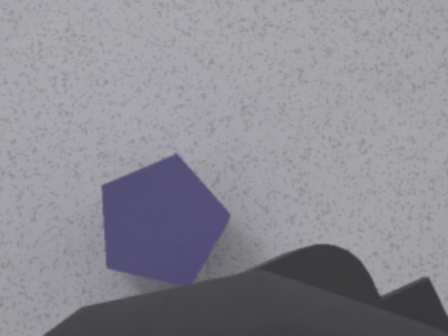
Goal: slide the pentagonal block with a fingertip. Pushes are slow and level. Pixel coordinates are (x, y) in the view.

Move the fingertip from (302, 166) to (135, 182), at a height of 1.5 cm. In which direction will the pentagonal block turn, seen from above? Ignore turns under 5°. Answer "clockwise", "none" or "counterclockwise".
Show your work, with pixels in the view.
In the view, it goes mostly left.
The center of mass is at (164, 224).
The push's line passes above the center of mass.
Pushing left, above the center of mass, turns it counterclockwise.
Answer: counterclockwise
